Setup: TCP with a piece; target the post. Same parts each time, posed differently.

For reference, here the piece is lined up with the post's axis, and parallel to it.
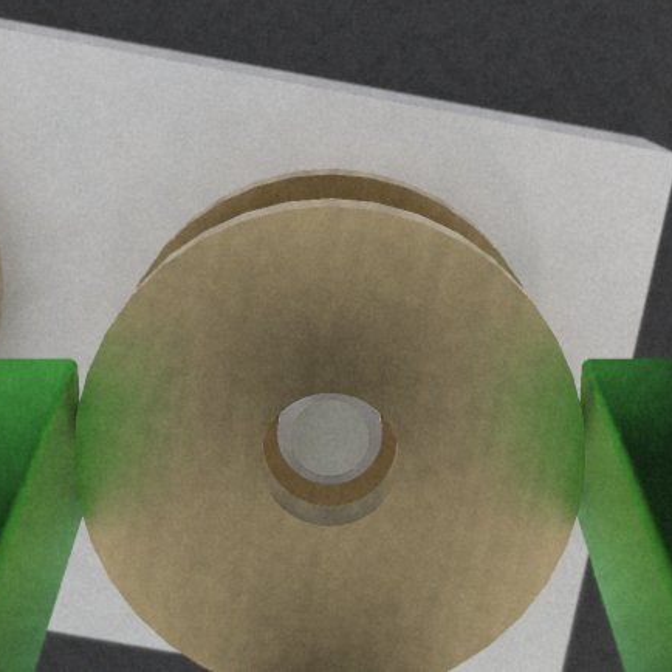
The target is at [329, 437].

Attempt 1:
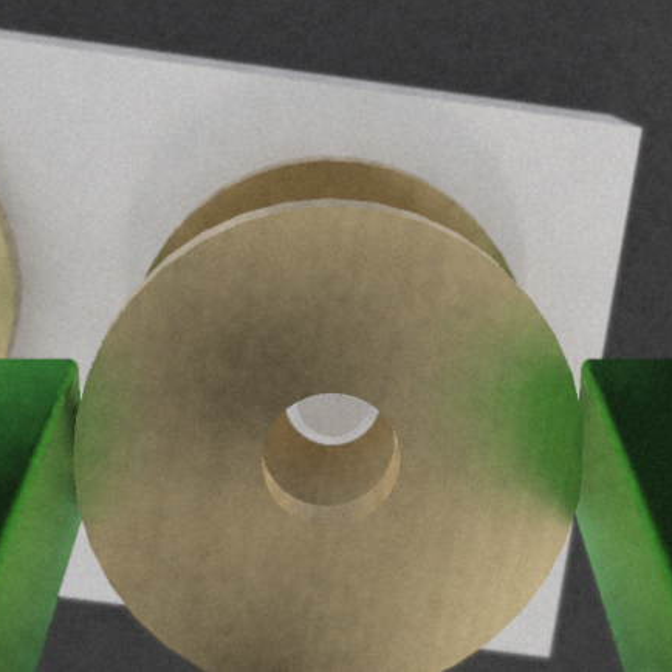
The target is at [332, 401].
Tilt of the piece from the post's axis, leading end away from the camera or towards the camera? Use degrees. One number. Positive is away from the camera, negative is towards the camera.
-0.2

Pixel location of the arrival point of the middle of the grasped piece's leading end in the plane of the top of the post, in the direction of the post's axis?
[325, 401]

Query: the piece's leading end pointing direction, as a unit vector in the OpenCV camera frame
[-0.06, -0.17, 0.98]

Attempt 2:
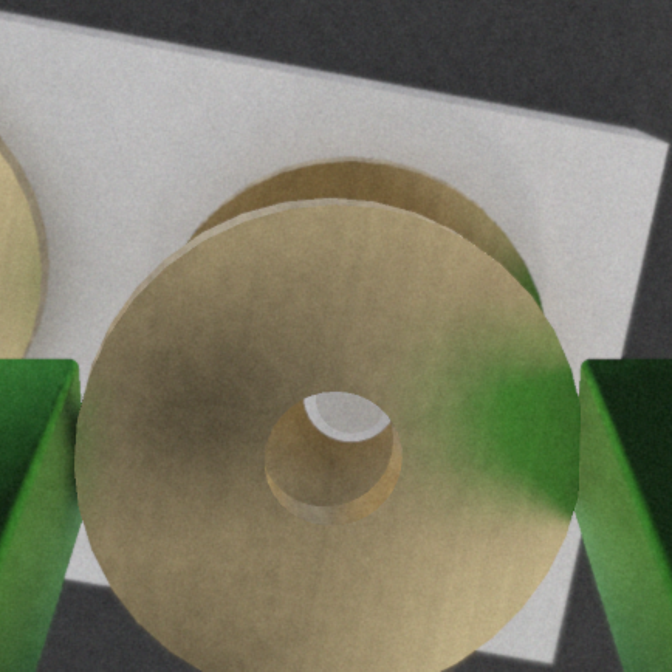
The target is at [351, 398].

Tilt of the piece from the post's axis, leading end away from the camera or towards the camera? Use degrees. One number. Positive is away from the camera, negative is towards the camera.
0.7

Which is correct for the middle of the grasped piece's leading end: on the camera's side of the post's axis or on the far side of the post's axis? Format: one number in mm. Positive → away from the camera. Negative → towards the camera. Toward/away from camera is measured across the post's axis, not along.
0

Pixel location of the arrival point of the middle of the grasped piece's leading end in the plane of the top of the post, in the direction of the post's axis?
[327, 397]

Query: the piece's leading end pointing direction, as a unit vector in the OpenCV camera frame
[-0.11, -0.15, 0.98]

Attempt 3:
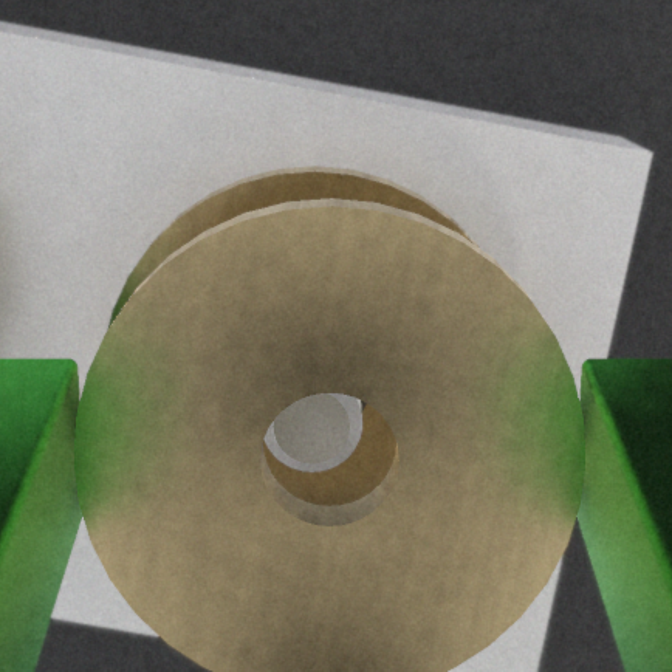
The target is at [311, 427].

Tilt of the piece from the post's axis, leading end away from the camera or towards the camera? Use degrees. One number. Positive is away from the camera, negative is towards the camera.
0.0

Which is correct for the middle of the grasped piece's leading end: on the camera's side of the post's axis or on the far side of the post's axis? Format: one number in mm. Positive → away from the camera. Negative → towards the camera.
0

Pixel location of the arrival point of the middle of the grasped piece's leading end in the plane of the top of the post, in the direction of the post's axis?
[329, 424]

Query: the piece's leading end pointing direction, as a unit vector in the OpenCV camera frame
[0.00, -0.17, 0.99]

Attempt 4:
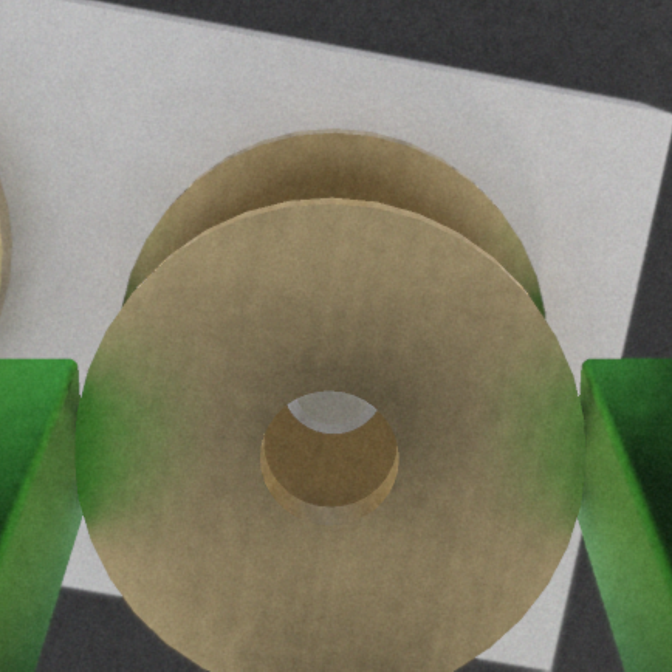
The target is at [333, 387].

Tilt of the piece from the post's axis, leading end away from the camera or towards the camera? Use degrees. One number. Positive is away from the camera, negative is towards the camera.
1.8

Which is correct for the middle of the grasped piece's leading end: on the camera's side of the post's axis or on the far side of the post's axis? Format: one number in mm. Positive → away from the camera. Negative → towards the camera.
3

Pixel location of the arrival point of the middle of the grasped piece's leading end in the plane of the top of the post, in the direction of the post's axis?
[330, 427]

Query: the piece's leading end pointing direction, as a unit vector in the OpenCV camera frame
[0.02, -0.14, 0.99]

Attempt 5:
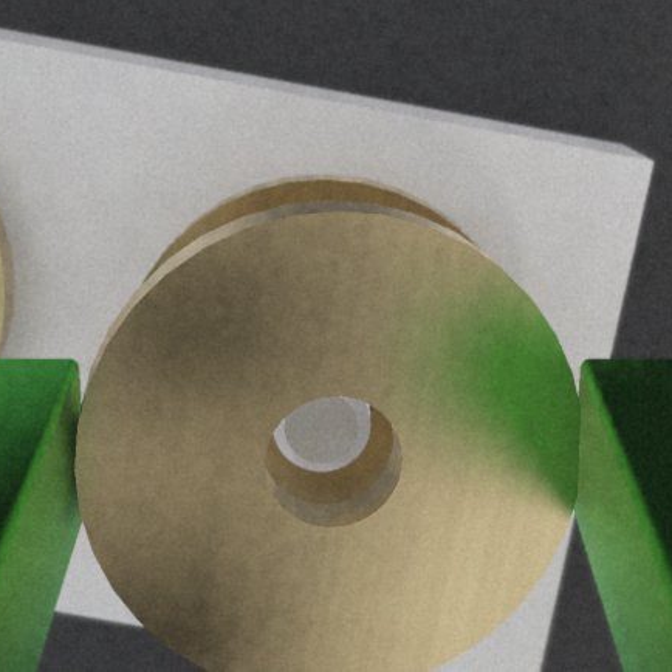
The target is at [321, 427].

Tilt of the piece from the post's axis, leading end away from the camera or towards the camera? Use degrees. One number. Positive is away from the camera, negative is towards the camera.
-2.8

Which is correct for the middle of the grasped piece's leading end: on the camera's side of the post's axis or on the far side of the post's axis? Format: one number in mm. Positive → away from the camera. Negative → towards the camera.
-1

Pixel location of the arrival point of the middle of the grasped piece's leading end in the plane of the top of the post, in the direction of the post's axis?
[328, 411]

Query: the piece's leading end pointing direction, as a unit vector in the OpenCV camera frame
[-0.11, -0.22, 0.97]

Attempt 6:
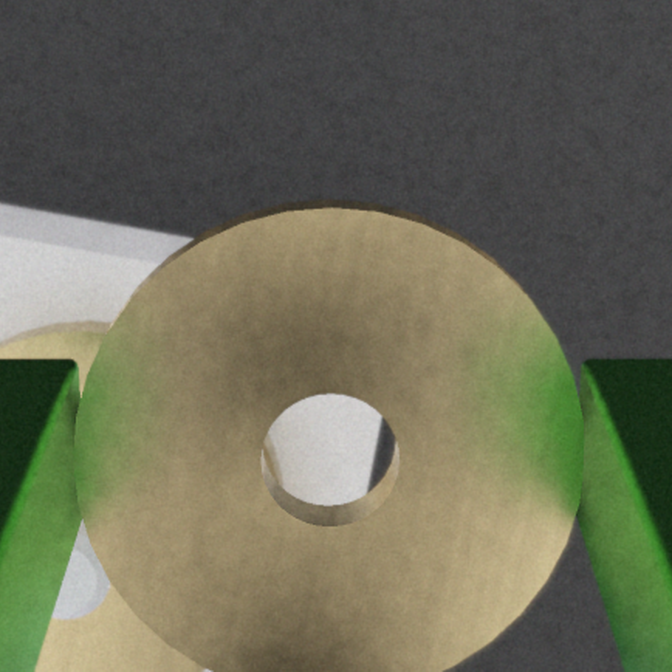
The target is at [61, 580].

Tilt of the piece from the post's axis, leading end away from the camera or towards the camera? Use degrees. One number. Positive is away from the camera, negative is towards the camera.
0.5

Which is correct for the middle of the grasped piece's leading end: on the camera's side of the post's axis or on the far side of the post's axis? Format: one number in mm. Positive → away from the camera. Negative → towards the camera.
-21

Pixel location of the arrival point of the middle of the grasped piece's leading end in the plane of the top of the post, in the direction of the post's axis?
[328, 396]

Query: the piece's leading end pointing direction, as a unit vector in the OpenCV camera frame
[-0.03, -0.19, 0.98]

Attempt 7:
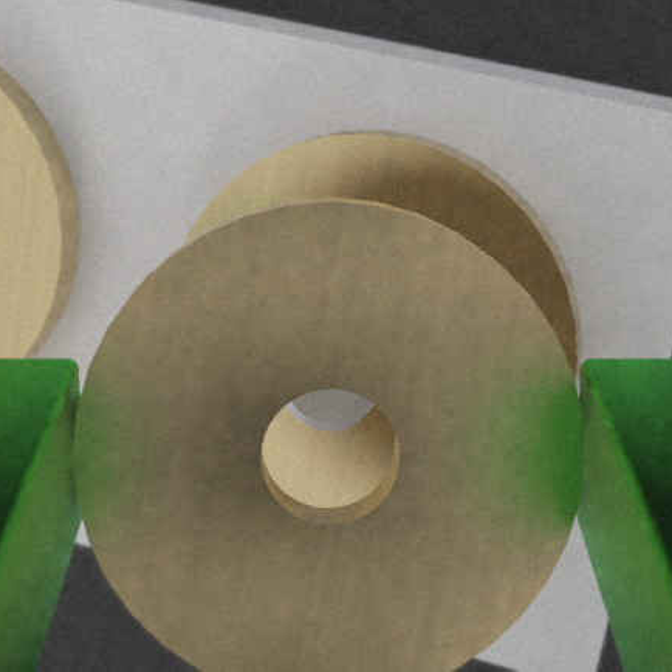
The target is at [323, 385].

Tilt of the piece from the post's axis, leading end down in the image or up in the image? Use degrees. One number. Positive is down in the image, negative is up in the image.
3.7

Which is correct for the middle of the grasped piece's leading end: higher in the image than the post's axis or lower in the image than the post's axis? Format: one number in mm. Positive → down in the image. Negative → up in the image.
3

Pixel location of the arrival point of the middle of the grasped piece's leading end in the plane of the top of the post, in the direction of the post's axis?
[346, 422]

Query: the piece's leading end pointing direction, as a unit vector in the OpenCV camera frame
[-0.03, -0.12, 0.99]
